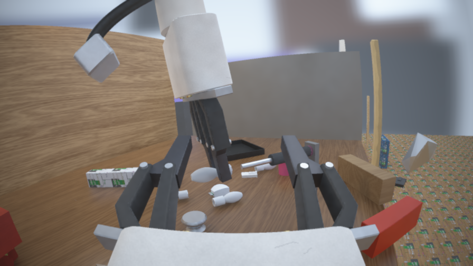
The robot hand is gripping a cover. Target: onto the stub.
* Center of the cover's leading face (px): (230, 169)
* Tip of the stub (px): (241, 167)
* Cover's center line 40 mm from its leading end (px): (192, 177)
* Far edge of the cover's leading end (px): (228, 170)
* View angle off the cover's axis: 70 degrees
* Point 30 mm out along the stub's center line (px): (214, 172)
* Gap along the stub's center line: 12 mm
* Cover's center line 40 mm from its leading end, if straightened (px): (192, 177)
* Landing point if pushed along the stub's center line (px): (240, 167)
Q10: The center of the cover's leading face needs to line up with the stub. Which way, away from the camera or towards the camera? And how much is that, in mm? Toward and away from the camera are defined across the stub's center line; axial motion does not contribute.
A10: Can't tell exactly from this view: somewhere between 13 mm towards and 1 mm towards. I'd look again from closer, or from another side.
